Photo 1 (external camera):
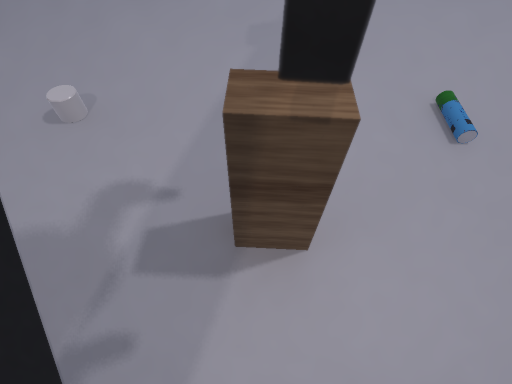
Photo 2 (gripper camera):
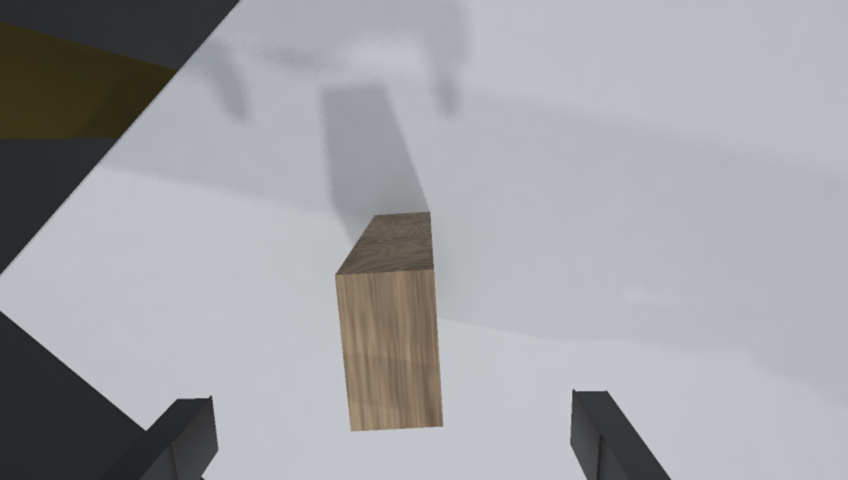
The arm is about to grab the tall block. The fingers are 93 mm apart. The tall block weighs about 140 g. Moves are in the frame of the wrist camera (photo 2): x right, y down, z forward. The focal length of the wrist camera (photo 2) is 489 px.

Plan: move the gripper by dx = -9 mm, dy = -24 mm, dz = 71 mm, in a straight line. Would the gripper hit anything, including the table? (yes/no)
no

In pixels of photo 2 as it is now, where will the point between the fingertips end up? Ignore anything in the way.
(381, 297)

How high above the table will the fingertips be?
92 mm
